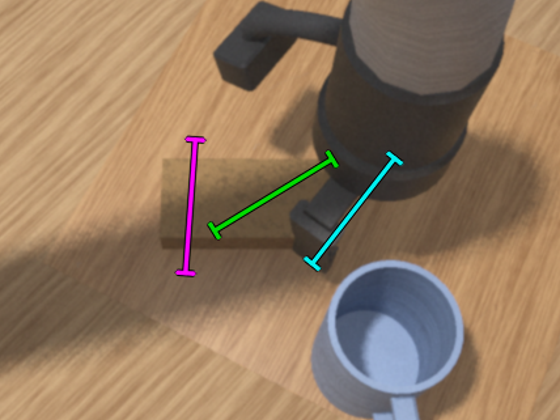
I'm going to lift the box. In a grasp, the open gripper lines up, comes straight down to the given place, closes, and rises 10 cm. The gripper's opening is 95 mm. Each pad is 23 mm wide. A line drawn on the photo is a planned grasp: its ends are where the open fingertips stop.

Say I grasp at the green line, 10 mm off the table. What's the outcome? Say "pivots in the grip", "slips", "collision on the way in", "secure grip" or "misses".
collision on the way in
